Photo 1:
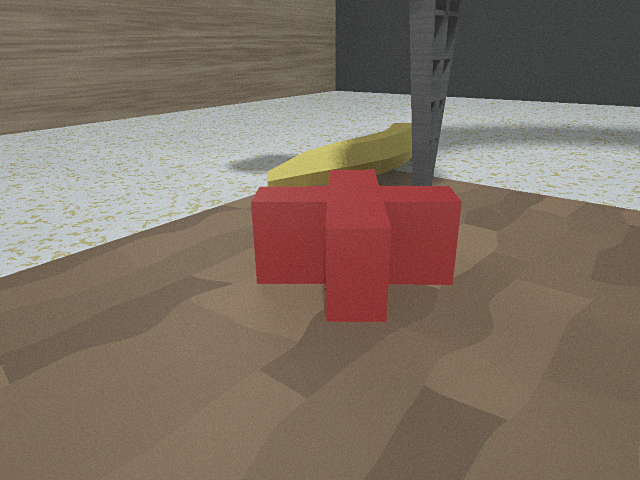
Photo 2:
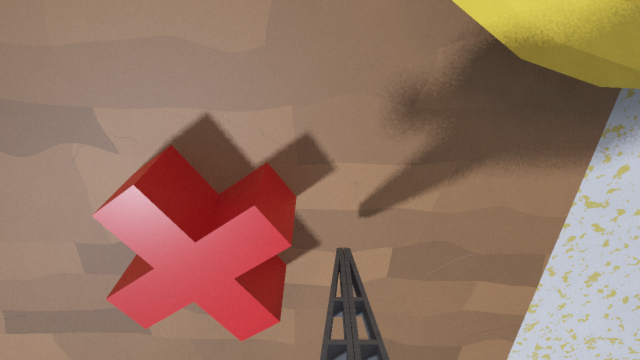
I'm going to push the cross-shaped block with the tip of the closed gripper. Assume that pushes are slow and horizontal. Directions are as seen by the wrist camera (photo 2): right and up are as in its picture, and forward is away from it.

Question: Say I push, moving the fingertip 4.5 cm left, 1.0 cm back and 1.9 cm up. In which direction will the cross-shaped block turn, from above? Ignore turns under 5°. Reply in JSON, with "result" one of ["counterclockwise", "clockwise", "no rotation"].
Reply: {"result": "counterclockwise"}

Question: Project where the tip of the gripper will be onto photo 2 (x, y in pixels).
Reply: (227, 209)

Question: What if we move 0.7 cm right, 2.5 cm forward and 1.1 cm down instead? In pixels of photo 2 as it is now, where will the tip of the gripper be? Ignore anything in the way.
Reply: (353, 267)

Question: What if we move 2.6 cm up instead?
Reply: (343, 190)

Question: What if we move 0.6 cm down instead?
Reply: (343, 269)
